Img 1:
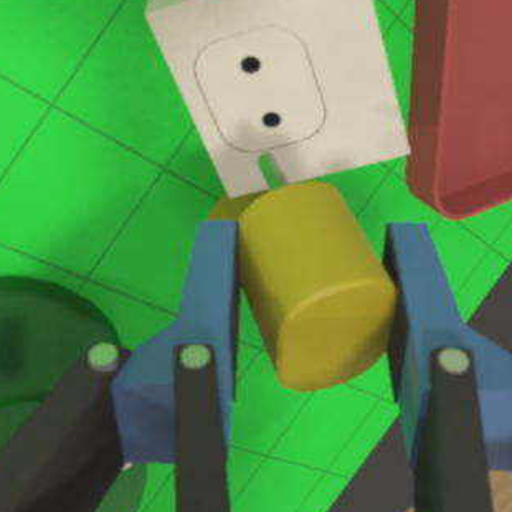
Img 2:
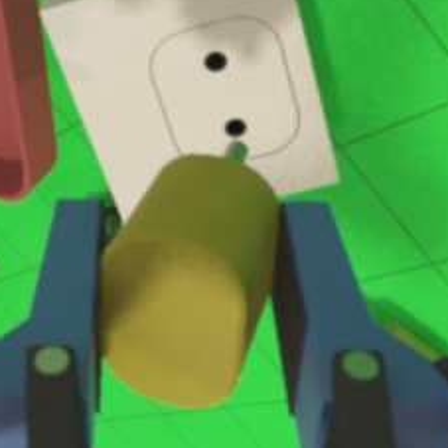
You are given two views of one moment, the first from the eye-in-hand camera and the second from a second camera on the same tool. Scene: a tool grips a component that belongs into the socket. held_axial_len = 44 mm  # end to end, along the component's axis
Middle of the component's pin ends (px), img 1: [264, 188]
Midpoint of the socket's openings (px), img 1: [261, 93]
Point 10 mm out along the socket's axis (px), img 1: [261, 113]
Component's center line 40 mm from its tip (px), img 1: [330, 324]
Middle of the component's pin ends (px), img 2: [235, 190]
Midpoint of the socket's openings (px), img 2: [225, 95]
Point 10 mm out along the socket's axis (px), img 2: [228, 117]
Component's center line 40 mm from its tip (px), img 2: [174, 311]
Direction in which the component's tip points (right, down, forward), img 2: [0.36, -0.42, 0.83]
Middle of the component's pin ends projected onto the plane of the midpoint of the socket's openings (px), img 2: [223, 93]
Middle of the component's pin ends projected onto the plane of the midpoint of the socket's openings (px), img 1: [263, 95]
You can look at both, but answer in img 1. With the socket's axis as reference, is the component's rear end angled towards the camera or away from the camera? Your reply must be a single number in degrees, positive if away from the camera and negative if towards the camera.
4
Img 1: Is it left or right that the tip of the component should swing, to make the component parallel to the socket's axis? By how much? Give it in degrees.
Right, 18°
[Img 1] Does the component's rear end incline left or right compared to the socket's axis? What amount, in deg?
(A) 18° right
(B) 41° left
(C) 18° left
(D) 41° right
A
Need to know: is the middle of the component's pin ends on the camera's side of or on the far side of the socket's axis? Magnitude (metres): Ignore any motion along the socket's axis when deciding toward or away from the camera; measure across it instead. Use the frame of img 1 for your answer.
Far side, 0.0007 m
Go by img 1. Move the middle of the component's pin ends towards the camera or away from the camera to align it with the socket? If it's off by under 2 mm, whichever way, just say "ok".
ok
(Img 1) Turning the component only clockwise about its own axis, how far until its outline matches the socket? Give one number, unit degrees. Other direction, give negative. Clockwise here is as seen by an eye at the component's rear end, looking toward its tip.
-18
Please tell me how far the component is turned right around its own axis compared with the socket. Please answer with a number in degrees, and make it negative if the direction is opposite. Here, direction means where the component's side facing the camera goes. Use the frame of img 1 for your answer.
18
